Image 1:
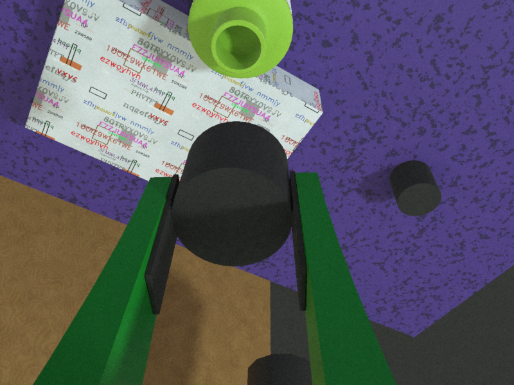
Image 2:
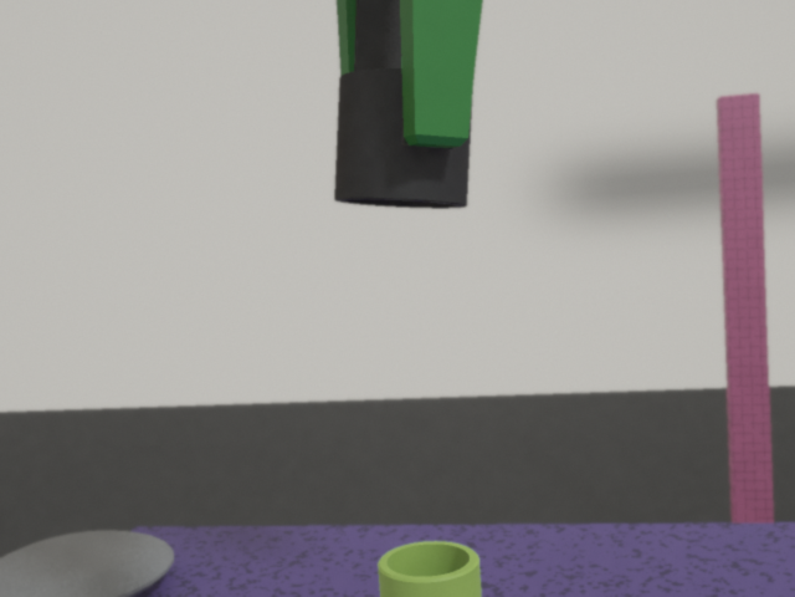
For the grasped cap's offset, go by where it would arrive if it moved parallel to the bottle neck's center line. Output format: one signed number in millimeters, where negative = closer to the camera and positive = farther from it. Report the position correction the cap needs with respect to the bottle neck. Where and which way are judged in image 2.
4.1
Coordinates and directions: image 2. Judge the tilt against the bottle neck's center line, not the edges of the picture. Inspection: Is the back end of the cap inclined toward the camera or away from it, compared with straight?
The back end is inclined 2.6° away from the camera.
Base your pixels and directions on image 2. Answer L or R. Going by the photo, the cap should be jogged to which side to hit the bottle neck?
R
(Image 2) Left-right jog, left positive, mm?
-0.7 mm
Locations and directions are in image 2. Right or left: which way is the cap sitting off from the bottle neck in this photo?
left
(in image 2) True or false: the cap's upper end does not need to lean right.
true
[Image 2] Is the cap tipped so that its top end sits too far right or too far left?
right
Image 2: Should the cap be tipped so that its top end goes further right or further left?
left
